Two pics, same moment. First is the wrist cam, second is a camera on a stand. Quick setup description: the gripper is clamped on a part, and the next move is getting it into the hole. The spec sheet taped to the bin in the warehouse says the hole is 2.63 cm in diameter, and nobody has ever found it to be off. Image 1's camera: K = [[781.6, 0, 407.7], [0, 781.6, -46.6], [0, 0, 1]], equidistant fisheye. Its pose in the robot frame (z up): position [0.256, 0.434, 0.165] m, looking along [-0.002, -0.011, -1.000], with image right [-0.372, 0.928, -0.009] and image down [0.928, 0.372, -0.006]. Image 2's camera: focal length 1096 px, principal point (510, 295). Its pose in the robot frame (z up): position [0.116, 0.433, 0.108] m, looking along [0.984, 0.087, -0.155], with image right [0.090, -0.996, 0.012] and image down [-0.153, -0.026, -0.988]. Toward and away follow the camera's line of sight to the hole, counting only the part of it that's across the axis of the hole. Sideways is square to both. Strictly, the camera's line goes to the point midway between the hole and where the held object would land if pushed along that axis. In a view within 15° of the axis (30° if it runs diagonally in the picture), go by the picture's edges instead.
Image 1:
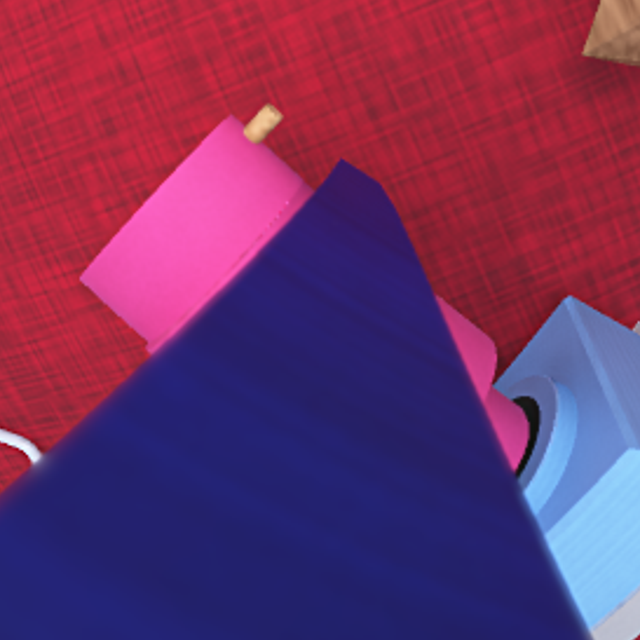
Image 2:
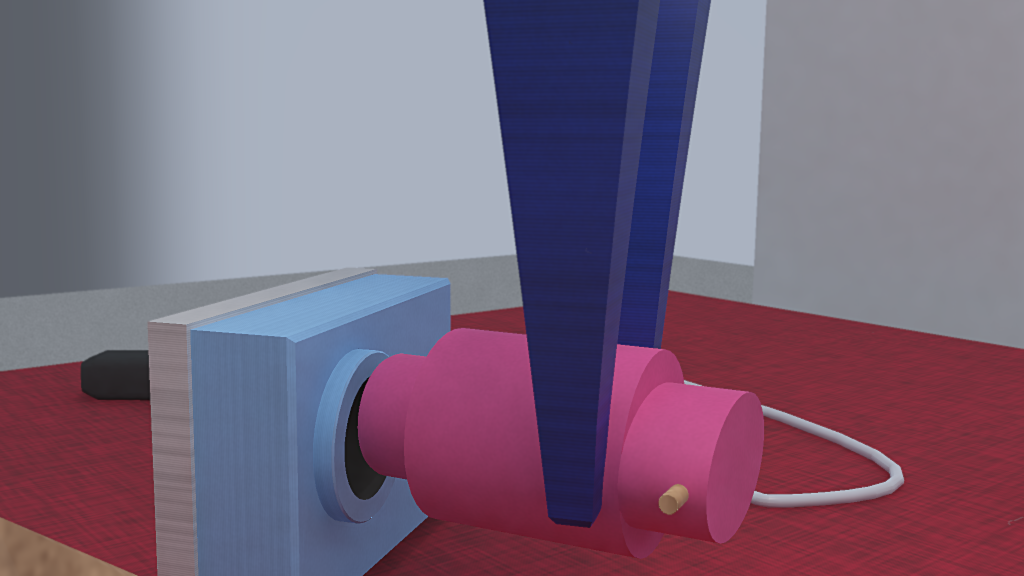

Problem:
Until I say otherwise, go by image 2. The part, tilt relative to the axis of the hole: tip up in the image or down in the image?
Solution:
up
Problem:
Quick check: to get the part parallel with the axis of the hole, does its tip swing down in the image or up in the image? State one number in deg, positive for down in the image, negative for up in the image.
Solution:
+3
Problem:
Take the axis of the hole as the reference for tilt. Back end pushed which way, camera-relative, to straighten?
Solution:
Away from the camera.
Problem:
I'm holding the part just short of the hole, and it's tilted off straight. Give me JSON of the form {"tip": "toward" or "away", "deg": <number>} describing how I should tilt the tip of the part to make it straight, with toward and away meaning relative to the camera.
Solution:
{"tip": "toward", "deg": 8}
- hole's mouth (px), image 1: (495, 456)
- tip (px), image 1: (479, 463)
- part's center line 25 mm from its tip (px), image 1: (372, 386)
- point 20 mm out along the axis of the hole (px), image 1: (404, 409)
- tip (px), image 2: (390, 413)
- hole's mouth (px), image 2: (372, 436)
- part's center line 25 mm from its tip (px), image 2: (498, 429)
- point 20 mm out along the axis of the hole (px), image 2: (462, 445)
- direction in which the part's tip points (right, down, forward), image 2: [-0.90, -0.08, 0.43]
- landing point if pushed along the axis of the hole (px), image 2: (372, 411)
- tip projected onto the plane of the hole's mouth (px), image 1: (498, 472)
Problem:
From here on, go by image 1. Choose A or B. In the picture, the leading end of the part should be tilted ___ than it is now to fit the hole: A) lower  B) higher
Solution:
B
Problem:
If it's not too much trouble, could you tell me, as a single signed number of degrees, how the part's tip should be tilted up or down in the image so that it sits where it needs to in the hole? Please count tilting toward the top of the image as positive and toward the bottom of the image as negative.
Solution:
+8°
